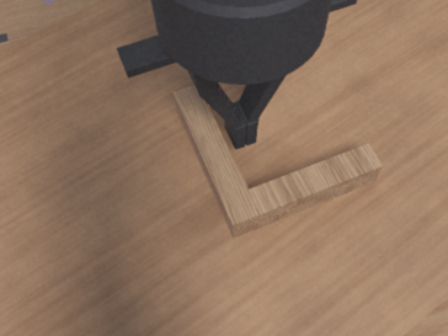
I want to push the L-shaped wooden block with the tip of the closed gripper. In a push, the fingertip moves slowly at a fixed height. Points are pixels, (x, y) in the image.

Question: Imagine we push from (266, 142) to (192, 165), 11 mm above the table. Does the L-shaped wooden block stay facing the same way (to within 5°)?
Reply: No.
